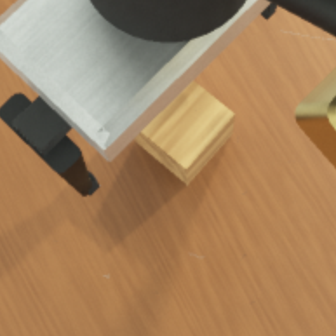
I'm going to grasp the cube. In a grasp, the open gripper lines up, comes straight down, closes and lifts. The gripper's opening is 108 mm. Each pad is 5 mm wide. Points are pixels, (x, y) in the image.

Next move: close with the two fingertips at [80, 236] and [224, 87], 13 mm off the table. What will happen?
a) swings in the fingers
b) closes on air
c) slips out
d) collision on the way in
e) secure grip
e
